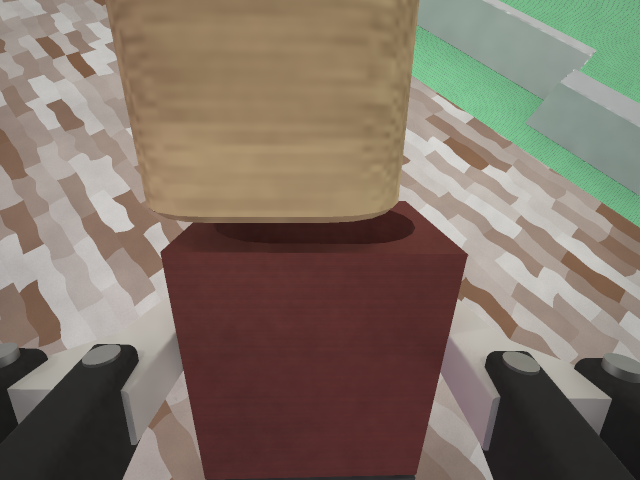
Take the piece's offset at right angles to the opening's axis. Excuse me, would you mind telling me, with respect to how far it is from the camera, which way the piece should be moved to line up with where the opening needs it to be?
Farther from the camera

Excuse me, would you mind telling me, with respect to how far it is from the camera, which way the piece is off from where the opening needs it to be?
Too near the camera

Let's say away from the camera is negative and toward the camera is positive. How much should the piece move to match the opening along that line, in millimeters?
-9.8 mm

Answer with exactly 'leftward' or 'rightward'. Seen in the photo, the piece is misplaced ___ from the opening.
leftward

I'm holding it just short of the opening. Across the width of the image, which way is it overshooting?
To the left.

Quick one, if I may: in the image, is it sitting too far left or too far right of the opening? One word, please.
left
